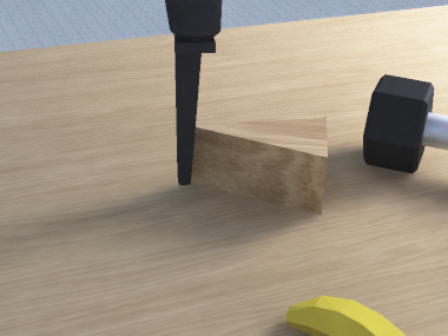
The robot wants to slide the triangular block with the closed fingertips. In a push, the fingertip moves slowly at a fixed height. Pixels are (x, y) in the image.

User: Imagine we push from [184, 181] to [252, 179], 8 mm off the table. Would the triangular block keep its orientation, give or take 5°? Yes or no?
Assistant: No
